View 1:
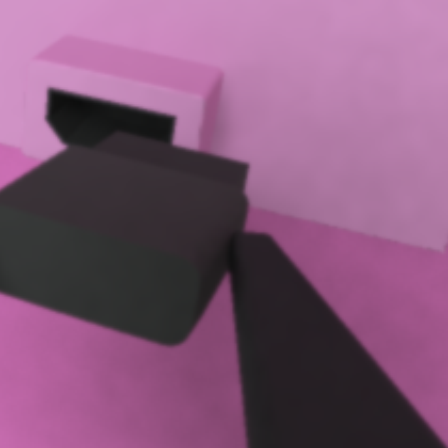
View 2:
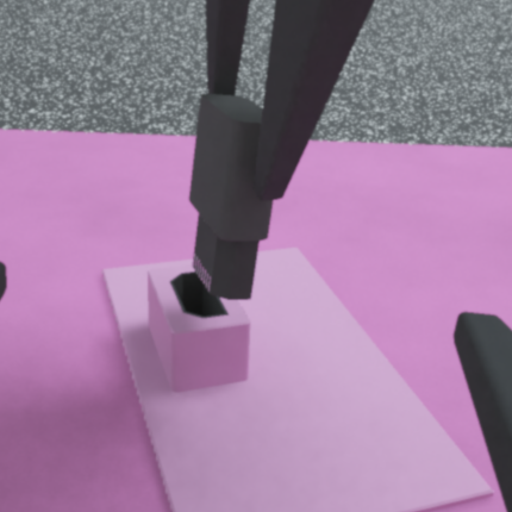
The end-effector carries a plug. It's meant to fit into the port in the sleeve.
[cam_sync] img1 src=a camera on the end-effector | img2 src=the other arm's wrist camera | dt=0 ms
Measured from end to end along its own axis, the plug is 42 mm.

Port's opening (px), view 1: [107, 128]
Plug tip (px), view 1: [178, 172]
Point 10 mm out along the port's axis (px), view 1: [89, 149]
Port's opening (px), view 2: [196, 294]
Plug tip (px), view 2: [218, 280]
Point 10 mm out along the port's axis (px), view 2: [196, 260]
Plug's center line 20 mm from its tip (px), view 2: [228, 200]
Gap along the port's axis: 1.27 cm
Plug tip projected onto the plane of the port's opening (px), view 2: [217, 325]
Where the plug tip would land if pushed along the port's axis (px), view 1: [195, 142]
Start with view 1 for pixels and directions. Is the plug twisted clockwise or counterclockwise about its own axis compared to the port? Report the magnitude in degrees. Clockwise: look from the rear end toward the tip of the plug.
1.1° counterclockwise
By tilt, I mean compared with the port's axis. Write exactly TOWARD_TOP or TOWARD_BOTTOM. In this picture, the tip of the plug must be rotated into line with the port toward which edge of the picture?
TOWARD_TOP
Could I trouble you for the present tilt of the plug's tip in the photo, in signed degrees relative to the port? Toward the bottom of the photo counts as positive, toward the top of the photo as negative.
+7.4°
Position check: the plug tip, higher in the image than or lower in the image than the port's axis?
Lower
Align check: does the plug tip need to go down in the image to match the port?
No
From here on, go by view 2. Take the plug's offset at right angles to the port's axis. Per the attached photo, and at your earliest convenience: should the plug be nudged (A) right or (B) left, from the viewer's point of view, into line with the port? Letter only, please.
B
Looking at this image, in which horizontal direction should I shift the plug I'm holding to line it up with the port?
To the left.
